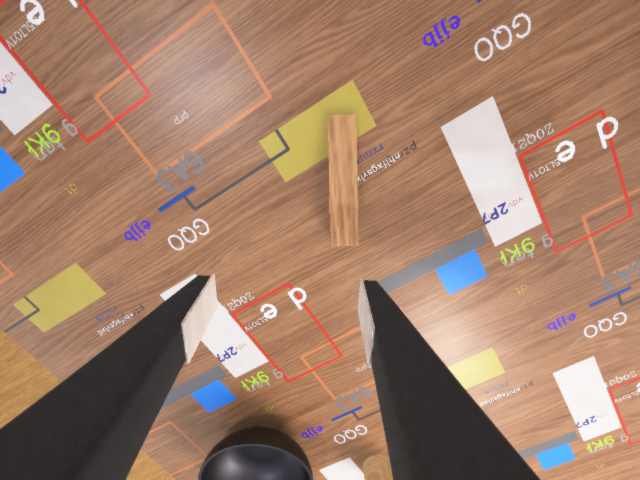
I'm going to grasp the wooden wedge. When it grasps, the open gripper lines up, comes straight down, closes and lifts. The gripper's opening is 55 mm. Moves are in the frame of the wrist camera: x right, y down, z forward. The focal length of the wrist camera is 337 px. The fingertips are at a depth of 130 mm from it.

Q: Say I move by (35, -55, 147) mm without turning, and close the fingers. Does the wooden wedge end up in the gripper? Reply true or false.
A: true

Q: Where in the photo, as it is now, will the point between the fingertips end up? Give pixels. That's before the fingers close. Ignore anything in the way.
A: (347, 198)
